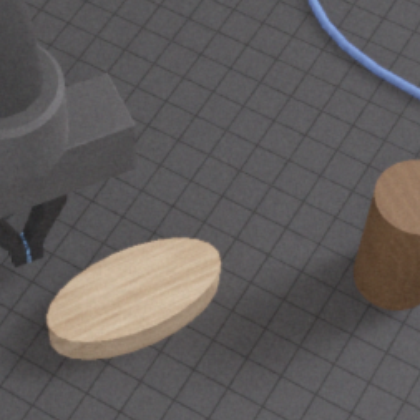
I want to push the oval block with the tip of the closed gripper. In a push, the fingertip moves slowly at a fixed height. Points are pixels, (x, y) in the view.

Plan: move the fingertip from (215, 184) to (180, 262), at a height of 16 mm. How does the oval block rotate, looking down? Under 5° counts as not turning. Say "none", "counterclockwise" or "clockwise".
clockwise
